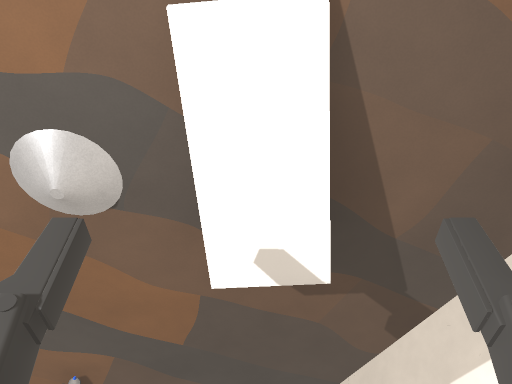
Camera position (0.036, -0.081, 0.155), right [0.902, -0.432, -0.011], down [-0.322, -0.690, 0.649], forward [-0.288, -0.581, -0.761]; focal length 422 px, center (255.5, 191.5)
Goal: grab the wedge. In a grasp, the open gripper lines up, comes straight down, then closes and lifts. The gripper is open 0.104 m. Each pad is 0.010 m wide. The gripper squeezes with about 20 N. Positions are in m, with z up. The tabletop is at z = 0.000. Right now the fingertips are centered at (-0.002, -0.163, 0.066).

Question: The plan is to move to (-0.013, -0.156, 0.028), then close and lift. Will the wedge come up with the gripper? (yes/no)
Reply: no
